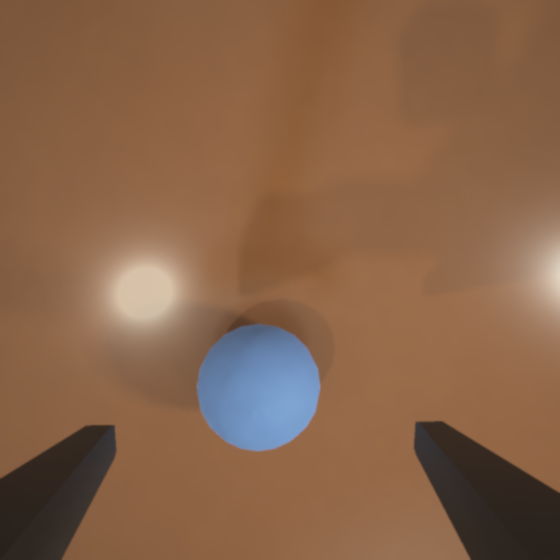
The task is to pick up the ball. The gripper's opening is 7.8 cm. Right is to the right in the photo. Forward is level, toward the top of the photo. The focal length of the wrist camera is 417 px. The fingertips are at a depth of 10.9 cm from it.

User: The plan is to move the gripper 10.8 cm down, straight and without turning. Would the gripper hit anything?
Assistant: Yes.
